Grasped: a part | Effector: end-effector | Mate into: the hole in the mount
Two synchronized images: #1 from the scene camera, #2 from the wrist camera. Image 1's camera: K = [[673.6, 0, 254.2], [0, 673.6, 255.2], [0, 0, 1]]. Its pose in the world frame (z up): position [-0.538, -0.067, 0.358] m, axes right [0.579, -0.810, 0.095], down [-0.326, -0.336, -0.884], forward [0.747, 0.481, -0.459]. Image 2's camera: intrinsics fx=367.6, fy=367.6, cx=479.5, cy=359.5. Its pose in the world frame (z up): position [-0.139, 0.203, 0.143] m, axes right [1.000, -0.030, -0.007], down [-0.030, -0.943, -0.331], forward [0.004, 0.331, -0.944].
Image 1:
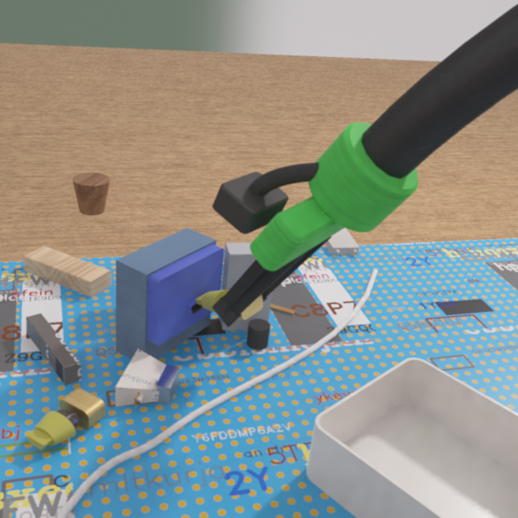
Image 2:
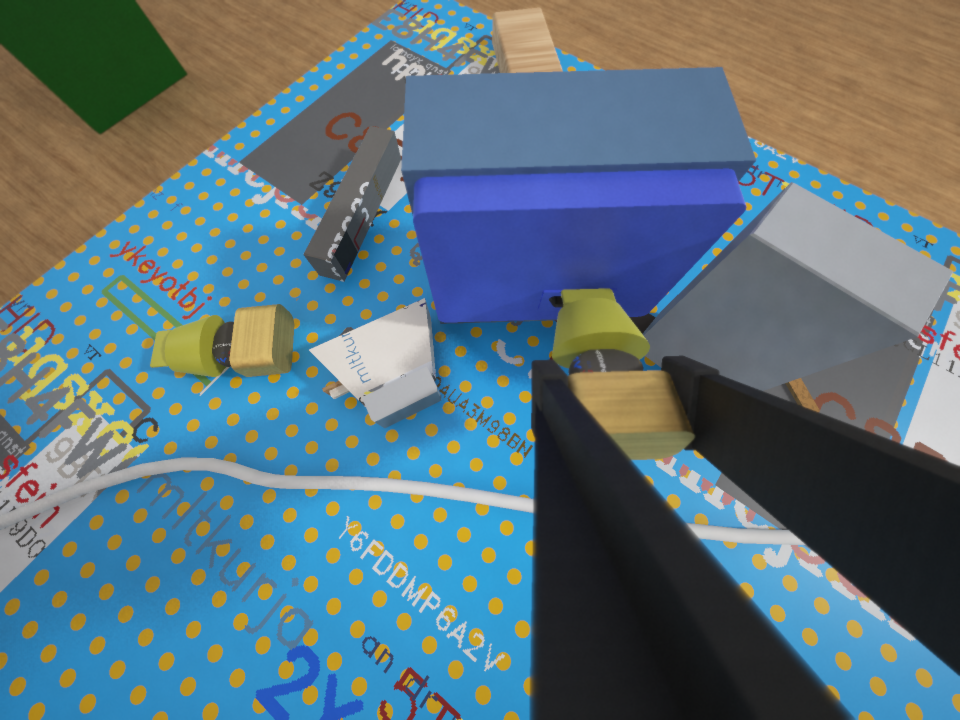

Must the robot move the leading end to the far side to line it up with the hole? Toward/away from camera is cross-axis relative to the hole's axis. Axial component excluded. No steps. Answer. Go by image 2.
Yes
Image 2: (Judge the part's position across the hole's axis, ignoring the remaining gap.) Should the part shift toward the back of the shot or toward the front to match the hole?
Toward the back
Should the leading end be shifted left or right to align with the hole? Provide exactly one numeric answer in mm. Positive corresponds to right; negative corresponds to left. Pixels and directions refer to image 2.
-3.6
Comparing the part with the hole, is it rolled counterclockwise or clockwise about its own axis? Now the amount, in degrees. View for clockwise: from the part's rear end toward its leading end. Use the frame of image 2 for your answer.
0 degrees
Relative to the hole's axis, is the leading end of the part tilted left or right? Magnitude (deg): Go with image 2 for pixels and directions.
5 degrees left
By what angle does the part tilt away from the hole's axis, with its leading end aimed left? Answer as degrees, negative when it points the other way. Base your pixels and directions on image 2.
5
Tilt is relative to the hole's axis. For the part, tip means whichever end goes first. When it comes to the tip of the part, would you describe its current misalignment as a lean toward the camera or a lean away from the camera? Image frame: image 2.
Away
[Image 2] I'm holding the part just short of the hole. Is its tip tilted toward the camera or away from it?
Away from the camera.
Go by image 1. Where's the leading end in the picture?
(201, 298)
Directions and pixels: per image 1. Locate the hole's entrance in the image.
(198, 306)
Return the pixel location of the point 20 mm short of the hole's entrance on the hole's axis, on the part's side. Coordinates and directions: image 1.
(214, 314)
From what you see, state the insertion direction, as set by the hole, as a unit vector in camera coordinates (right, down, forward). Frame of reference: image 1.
[-0.81, -0.34, 0.48]
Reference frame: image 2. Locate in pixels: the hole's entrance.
(575, 301)
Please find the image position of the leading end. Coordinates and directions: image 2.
(584, 295)
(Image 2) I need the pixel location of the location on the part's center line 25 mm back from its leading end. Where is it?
(599, 347)
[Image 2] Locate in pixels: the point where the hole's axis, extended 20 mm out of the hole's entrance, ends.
(581, 347)
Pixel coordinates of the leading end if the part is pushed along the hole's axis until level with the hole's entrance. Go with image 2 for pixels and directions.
(583, 289)
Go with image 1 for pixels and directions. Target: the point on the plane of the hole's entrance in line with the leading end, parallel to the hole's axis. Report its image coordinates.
(199, 297)
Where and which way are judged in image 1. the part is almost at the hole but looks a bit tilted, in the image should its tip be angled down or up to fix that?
its tip should be angled up.
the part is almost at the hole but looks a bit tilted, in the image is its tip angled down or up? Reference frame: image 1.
its tip is angled down.
